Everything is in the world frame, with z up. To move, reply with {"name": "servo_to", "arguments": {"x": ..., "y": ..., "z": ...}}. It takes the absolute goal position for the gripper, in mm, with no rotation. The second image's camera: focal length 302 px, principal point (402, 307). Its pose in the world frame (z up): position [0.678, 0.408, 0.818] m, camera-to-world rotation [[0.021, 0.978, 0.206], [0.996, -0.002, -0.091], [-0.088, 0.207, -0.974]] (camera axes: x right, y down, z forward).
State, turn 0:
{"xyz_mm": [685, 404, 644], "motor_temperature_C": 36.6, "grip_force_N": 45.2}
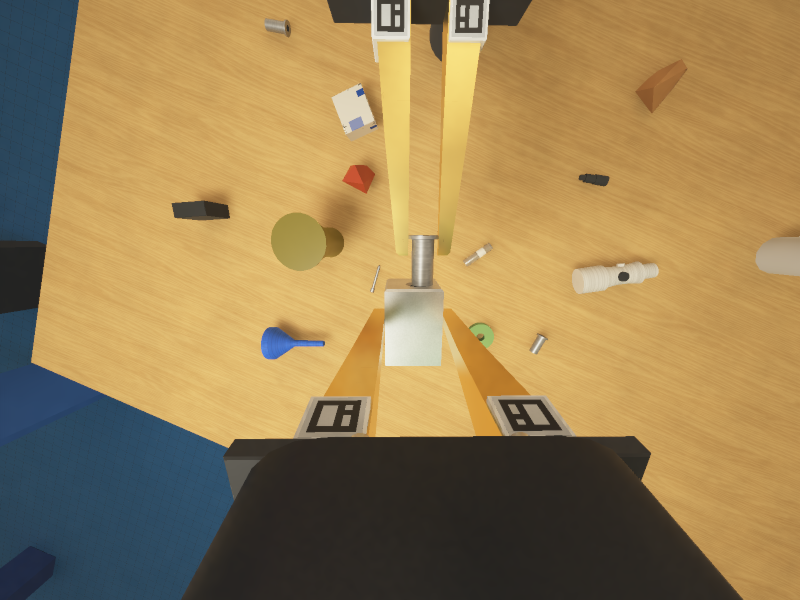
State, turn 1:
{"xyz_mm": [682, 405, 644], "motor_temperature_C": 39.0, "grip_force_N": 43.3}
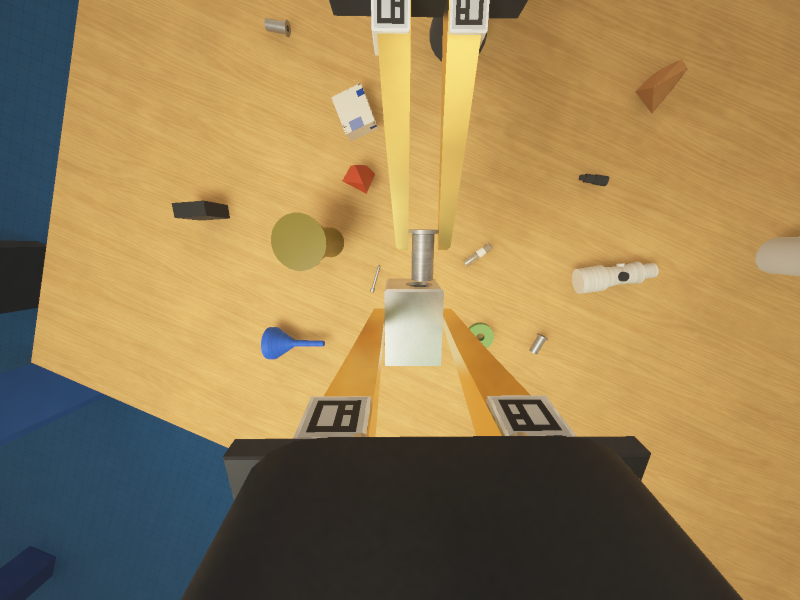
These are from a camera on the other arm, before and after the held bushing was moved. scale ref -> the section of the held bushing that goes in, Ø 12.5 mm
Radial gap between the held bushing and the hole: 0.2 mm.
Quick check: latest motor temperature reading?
39.0 C
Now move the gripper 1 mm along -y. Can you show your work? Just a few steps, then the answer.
Now at [682, 405, 644]
Move by [0, -1, 0]
x: 682 + 0 = 682
y: 405 - 1 = 404
z: 644 + 0 = 644
So: {"name": "servo_to", "arguments": {"x": 682, "y": 404, "z": 644}}
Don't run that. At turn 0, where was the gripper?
[685, 404, 644]
